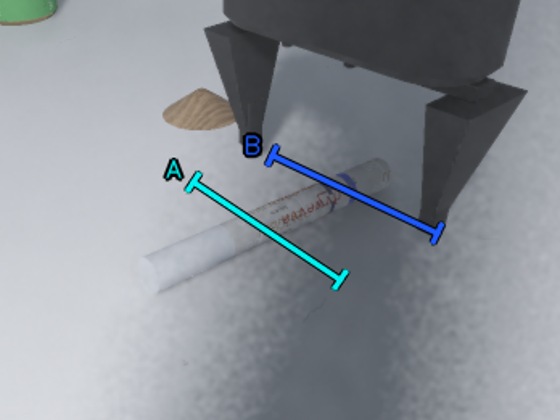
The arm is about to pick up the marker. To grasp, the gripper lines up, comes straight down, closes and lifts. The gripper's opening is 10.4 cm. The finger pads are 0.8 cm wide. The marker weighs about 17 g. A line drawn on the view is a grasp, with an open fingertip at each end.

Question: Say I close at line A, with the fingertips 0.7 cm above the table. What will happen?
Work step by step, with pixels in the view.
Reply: Open fingertips: [193, 182] and [340, 279]
Way in: clear.
The fingers overlap it by 0.9 cm from their tips.
Width at the pads: 1.5 cm
Once gripped, the pads press on it head-on.
Weight: about 17 g
Center of mass: [274, 219], 0.8 cm horizontally from the middle of where it's gripped
The pads can hold that.
Answer: It's held firmly, and lifts cleanly.
